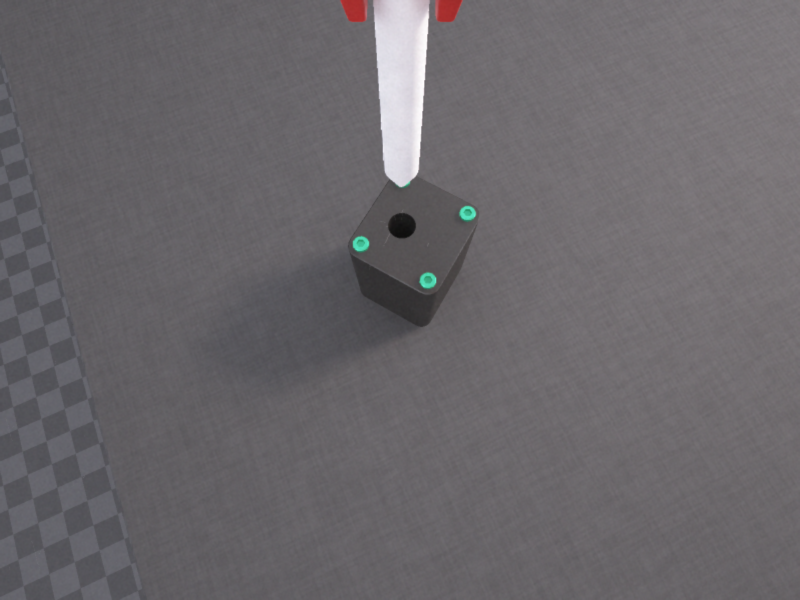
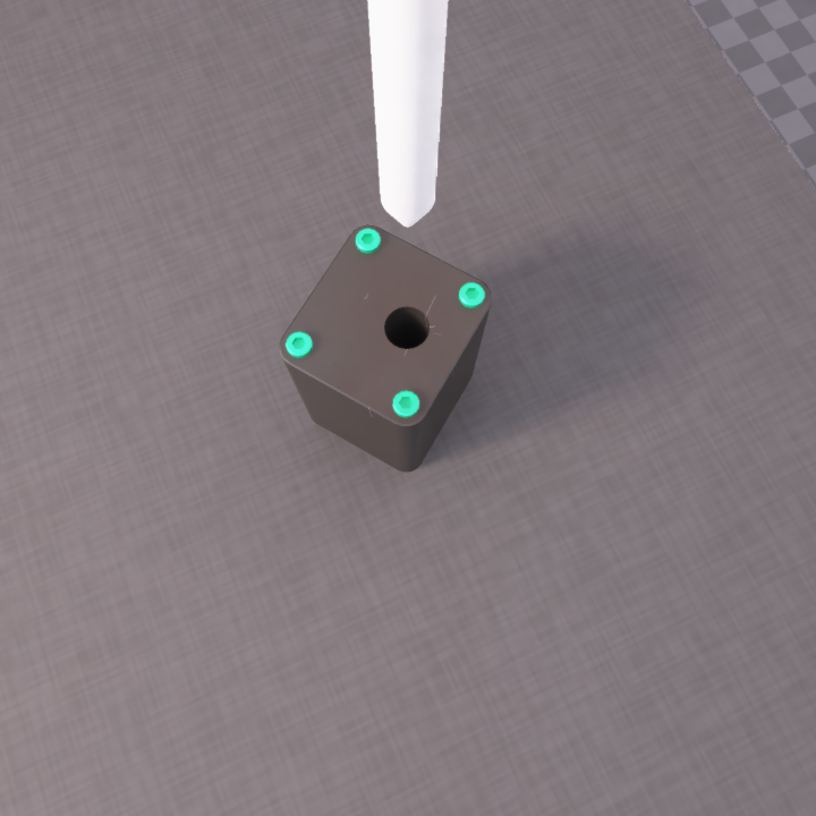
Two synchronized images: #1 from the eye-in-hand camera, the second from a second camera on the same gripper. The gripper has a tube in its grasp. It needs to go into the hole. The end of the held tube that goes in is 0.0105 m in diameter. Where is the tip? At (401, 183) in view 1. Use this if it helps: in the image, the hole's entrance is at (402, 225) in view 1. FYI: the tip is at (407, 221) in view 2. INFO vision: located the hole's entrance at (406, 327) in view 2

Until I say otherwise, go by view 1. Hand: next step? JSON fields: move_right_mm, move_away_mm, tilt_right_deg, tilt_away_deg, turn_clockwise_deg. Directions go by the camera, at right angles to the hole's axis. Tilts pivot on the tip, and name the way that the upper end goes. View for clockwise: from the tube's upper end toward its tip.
{"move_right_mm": 0.3, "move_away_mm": 5.4, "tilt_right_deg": 0, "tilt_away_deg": 0, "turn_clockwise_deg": 0}
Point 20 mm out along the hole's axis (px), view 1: (402, 203)
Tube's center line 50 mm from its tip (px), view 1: (401, 66)
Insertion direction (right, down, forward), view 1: [0.00, 0.28, 0.96]
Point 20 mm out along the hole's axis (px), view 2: (406, 294)
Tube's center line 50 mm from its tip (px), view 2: (407, 33)
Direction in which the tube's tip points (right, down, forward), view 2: [0.00, 0.28, 0.96]
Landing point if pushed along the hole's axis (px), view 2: (407, 308)
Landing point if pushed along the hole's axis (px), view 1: (401, 237)
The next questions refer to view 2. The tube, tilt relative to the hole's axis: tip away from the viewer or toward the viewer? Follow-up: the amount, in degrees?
0.0°
